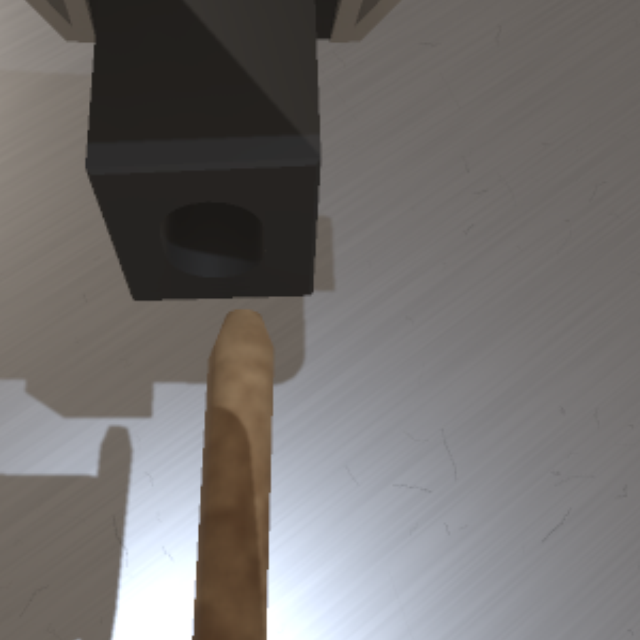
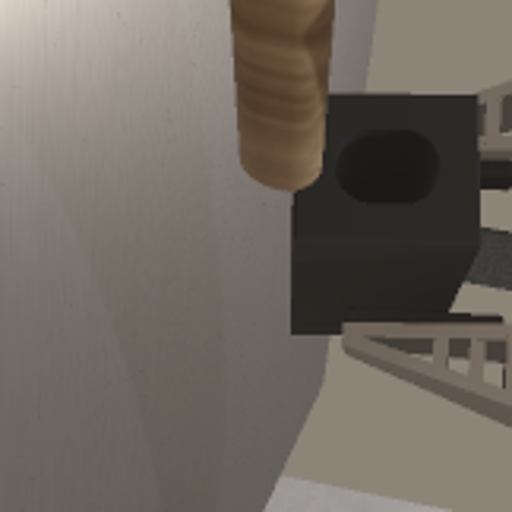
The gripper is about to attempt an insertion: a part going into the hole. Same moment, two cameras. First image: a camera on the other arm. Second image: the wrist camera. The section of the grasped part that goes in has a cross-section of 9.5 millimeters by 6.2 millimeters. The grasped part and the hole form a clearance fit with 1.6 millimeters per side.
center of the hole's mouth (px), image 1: (213, 242)
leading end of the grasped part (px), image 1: (241, 321)
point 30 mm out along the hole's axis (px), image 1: (208, 568)
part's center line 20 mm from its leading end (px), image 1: (234, 506)
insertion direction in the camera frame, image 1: [0.01, -0.94, 0.34]
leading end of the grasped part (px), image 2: (280, 175)
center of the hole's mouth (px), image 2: (387, 166)
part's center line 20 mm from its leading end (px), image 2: (281, 91)
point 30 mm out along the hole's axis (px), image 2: (414, 41)
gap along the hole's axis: 0.0017 m
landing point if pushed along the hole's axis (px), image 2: (280, 180)
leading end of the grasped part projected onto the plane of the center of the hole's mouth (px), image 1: (241, 306)
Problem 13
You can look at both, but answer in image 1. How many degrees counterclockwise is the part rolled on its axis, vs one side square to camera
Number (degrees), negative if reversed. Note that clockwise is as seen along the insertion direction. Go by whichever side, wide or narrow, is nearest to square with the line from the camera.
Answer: -10.6
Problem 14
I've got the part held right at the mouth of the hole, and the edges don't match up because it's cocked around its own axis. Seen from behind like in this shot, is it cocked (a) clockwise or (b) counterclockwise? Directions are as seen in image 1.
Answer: a
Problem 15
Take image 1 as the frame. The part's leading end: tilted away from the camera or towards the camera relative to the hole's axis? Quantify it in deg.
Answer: 0.0°
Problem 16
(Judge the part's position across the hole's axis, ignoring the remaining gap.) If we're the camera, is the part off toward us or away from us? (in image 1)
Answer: away from us
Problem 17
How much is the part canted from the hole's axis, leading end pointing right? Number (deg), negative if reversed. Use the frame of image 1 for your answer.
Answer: 2.2
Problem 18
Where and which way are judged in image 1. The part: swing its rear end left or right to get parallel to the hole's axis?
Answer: right
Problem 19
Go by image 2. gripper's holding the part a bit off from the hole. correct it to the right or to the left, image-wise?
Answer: to the right
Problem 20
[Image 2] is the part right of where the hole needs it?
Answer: no
